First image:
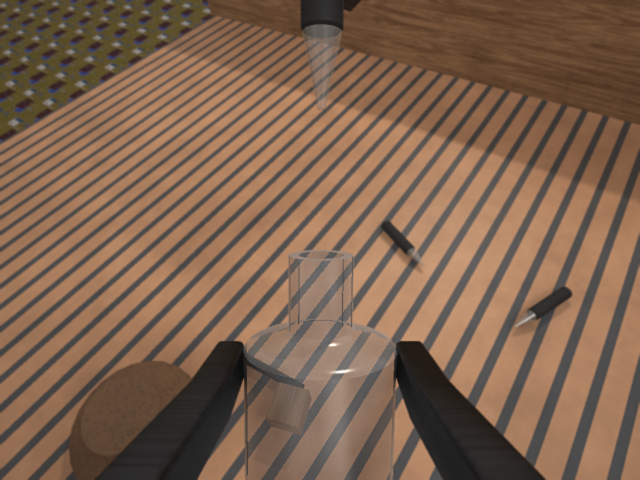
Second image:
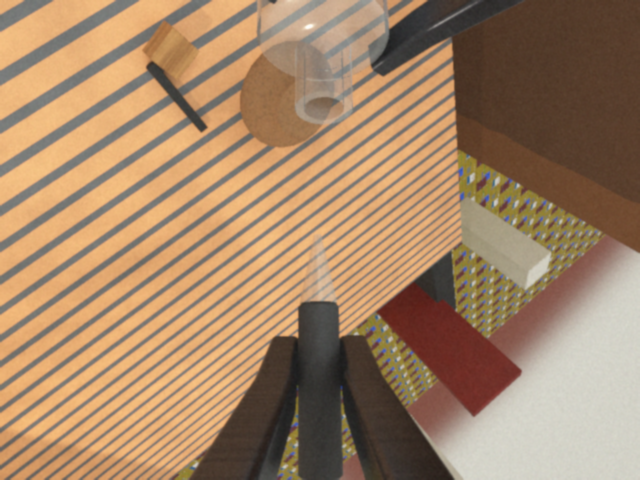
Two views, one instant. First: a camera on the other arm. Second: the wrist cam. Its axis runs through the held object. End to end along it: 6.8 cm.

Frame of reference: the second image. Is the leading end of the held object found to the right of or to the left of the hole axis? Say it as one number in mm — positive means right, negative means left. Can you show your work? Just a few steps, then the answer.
Tip at (317, 234), hole at (324, 109)
Gap along the axis ≈ 42.4 mm
Pushed straight in, it lands at (316, 114)
Its miss has a component of 8.1 px left
Scale that way ≈ 2.98 px/mm
Offset = 8.1 / 2.98 = 2.7 mm
So: -2.7

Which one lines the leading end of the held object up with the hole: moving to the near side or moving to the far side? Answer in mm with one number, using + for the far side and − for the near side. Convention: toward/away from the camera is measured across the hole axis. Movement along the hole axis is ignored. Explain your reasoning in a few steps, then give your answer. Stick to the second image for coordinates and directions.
The second image: tip at (317, 234), hole at (324, 109)
The first image: tip at (321, 109), hole at (321, 254)
Let g be the gap along the axis, d the offset away from the second image's camera, and s the offset to the right in the second image
s ≈ -2.7 mm
In the second image it looks 37.5 mm out along the axis: 0.84 g + 0.54 d + 0.01 s = 37.5
In the first image it looks -0.3 mm across the axis (right is positive): -0.69 d - 0.73 s = -0.3
Solving: g = 42.6 mm, d = 3.3 mm
So: -3.3
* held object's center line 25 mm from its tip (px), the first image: (322, 18)
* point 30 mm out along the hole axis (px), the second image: (325, 193)
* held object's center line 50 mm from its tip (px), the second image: (319, 405)
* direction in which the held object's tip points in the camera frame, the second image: [-0.01, -0.96, 0.26]
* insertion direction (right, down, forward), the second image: [-0.01, -0.96, 0.26]
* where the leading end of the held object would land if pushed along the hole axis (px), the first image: (320, 252)
